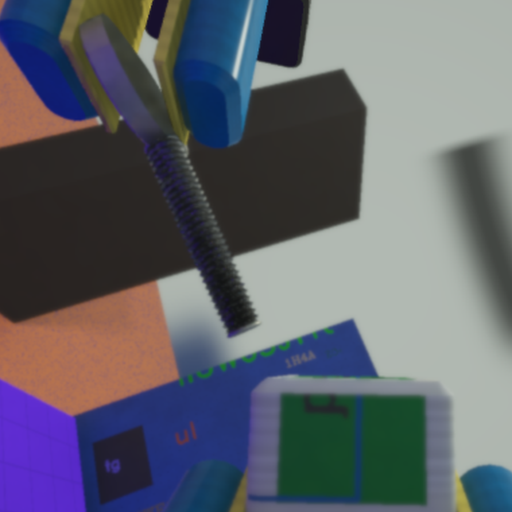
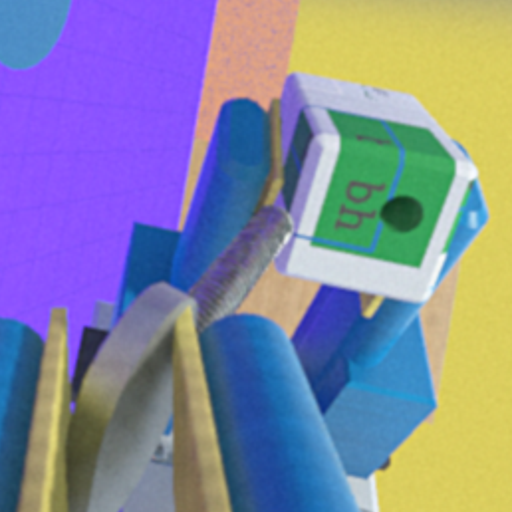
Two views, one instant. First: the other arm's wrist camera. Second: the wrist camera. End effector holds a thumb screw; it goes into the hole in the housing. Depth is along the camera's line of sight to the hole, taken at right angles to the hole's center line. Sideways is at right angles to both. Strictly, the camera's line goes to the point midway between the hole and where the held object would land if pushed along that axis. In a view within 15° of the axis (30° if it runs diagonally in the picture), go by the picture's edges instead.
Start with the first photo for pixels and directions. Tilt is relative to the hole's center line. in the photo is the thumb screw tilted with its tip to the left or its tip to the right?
right
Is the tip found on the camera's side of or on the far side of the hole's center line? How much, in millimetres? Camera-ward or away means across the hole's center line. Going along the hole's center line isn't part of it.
0.3 mm to the camera's side
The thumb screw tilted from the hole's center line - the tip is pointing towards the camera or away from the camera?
away
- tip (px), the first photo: (245, 331)
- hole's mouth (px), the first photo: (373, 377)
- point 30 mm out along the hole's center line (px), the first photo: (375, 196)
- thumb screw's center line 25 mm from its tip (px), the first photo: (181, 188)
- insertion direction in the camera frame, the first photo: [-0.02, 0.98, -0.17]
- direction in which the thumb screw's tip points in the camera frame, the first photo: [0.42, 0.90, -0.07]
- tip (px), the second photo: (275, 221)
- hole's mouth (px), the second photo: (401, 214)
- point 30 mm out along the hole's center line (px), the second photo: (475, 344)
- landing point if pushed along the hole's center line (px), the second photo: (270, 199)
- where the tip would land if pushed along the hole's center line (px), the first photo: (242, 376)
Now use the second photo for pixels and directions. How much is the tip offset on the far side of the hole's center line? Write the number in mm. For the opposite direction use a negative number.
-9.7
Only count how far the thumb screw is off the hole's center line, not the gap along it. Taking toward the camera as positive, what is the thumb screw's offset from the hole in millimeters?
9.7 mm
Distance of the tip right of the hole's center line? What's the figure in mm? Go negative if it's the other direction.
-17.9
